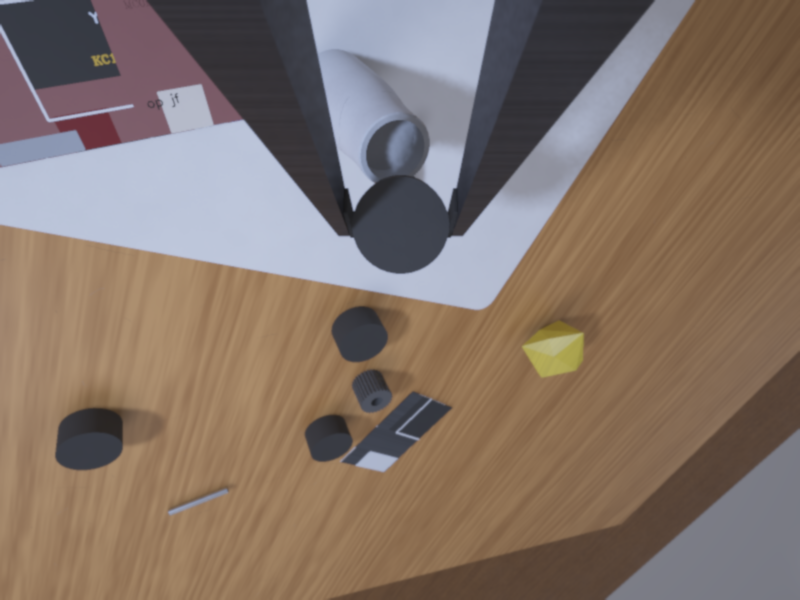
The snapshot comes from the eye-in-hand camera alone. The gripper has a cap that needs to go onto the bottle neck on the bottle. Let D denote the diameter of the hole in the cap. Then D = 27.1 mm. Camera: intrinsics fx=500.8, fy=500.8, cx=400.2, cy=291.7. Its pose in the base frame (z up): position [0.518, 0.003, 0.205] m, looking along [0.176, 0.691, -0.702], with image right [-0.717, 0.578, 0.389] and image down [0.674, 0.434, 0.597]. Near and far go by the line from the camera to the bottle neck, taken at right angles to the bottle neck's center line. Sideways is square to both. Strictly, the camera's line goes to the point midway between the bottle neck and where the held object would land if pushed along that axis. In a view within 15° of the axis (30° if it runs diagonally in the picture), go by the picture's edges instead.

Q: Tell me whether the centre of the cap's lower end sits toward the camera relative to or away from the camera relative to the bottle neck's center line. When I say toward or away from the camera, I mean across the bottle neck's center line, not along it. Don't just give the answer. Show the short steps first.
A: Leading end at (400, 219), bottle neck at (395, 151)
Gap along the axis ≈ 10.0 mm
Pushed straight on, it lands at (390, 206)
Its miss has a component of 37.1 px away from the camera
Scale that way ≈ 2.36 px/mm
Offset = 37.1 / 2.36 = 15.7 mm
=> Away
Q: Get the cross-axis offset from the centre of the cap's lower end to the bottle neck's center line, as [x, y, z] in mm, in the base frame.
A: [-15.0, -14.8, 0.0]
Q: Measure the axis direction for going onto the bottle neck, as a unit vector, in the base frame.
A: [0.00, 0.00, -1.00]
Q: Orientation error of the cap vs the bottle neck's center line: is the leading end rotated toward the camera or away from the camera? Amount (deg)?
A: Away, 33 deg
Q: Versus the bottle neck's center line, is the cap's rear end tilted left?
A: Yes
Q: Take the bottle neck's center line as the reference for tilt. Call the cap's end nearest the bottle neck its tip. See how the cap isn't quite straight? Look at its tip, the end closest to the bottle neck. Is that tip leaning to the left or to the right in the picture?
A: Right
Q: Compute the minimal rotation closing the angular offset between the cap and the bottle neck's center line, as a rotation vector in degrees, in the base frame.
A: [-34, 0, 0]
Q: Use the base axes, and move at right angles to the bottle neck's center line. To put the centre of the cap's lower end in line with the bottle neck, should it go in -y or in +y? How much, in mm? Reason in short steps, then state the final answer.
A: Move right ≈ 14.0 mm, along [-1.00, 0.06, 0.00]
Move away from the camera ≈ -15.7 mm, along [0.06, 1.00, 0.00]
y: 14.0 × 0.06 + -15.7 × 1.0 = -14.9 mm
=> -y, 14.9 mm
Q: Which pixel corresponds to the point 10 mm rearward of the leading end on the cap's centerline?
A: (400, 223)
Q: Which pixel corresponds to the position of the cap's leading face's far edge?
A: (428, 253)
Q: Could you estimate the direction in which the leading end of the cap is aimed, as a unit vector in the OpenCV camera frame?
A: [0.00, -0.26, 0.97]
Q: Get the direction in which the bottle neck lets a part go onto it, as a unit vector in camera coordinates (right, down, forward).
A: [-0.39, -0.60, 0.70]
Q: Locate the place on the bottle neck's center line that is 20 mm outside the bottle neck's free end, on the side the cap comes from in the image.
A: (420, 176)
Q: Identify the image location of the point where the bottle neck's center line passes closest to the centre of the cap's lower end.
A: (407, 163)
